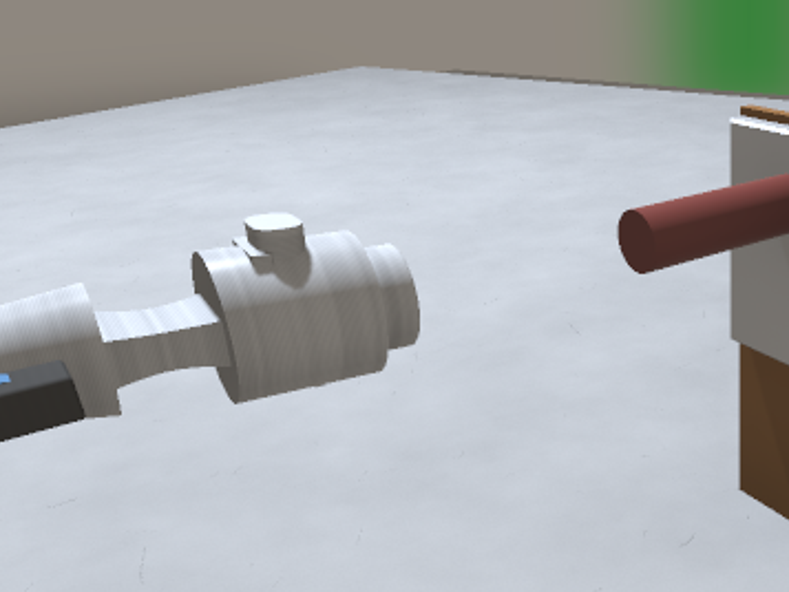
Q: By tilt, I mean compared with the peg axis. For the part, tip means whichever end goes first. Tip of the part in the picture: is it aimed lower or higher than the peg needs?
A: lower
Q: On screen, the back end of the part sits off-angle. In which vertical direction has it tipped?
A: Up
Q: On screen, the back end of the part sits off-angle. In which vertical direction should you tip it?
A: Down
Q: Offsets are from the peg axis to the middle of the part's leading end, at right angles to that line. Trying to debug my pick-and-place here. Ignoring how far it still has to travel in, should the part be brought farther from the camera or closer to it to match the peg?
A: Closer
